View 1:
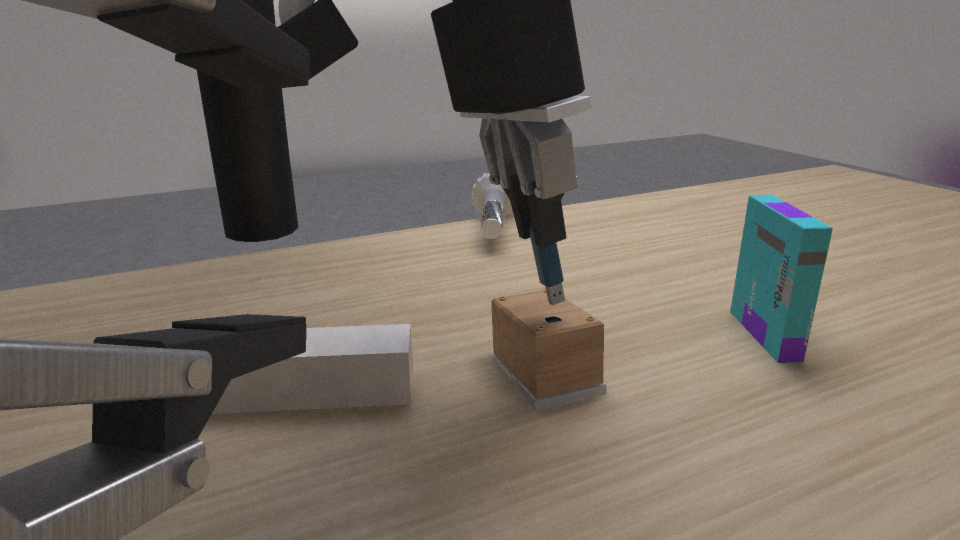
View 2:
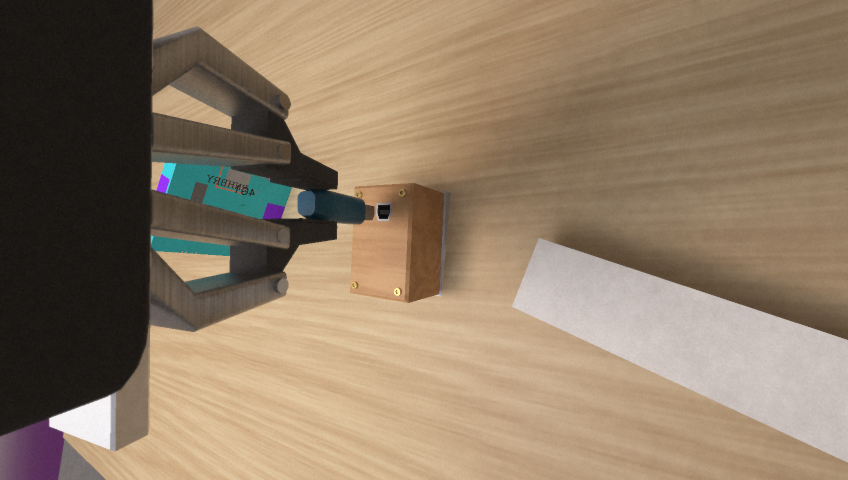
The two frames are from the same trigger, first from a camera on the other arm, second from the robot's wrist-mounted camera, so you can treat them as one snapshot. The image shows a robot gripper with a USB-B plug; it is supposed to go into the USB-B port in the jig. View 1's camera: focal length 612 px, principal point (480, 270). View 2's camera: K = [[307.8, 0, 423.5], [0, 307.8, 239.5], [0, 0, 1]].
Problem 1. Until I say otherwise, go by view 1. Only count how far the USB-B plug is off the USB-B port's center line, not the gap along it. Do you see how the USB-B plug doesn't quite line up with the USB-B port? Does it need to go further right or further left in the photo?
It needs to go further left.
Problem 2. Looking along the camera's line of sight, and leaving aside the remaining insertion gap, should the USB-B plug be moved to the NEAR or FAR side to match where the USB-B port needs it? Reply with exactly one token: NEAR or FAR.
NEAR
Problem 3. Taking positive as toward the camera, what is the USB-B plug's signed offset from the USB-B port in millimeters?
-3 mm
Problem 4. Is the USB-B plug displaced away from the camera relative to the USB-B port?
Yes
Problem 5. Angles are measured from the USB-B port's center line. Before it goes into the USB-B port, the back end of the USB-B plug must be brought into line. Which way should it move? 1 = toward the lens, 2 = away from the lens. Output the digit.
2
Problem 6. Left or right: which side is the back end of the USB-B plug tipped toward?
Left
